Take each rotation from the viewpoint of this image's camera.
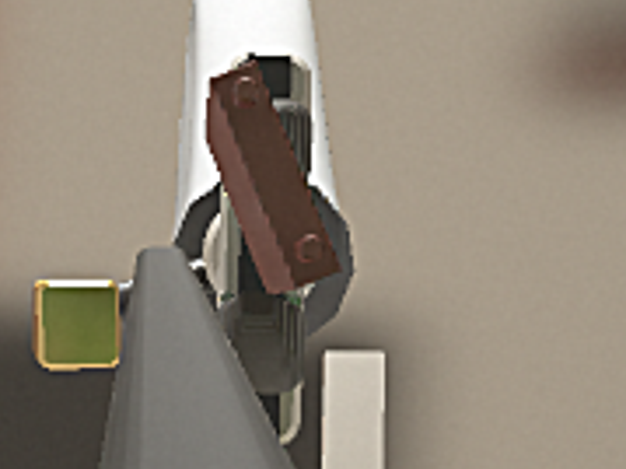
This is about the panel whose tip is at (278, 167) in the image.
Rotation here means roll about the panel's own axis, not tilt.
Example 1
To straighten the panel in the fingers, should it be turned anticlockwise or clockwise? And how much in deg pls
24° clockwise
